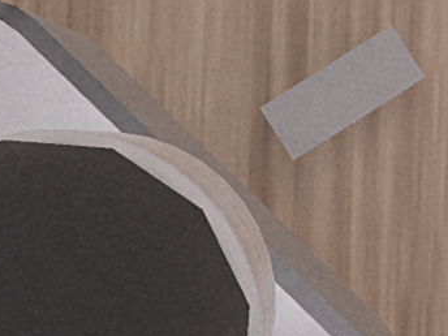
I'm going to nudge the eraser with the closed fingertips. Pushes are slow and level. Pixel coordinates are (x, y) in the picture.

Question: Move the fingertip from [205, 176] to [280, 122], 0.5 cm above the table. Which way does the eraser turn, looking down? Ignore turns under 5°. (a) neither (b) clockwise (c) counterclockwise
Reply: a
